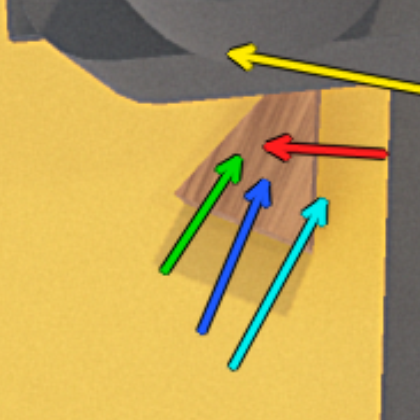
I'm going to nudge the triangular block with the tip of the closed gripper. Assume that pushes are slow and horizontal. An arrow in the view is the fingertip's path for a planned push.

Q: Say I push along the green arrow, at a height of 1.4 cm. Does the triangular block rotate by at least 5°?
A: Yes.
